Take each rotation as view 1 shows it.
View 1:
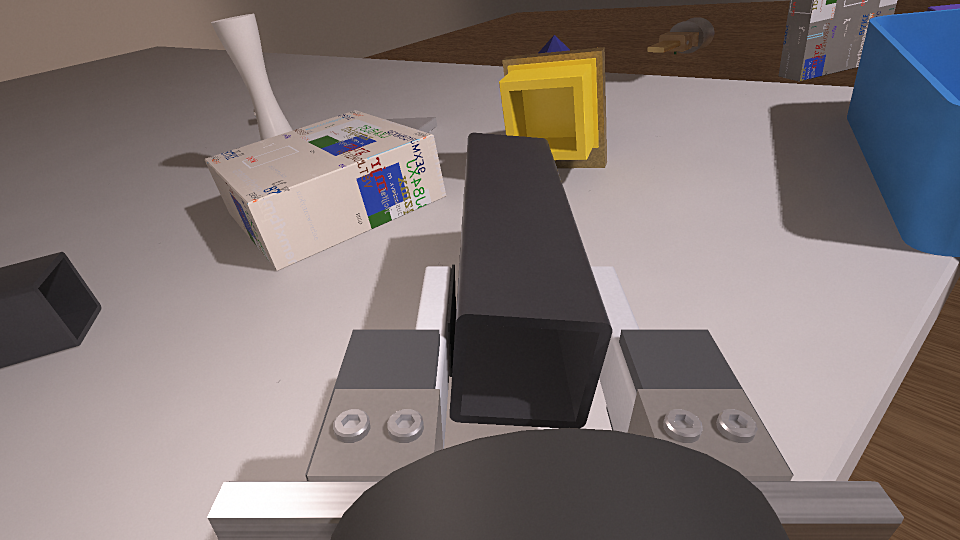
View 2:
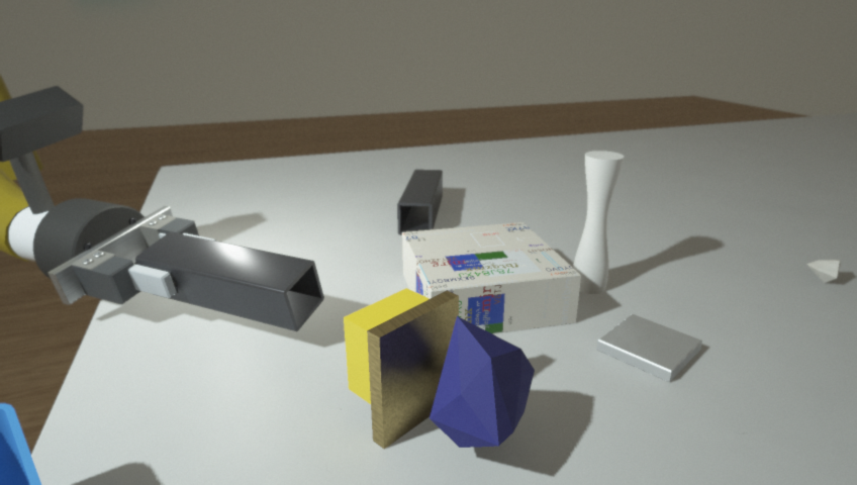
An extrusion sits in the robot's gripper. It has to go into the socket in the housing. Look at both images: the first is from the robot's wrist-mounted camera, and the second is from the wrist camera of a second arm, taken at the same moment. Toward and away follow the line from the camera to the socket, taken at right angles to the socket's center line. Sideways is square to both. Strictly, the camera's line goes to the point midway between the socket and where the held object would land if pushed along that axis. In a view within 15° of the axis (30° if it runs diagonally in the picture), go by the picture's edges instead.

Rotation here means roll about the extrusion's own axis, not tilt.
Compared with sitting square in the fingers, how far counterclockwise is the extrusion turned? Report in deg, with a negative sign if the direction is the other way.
-5
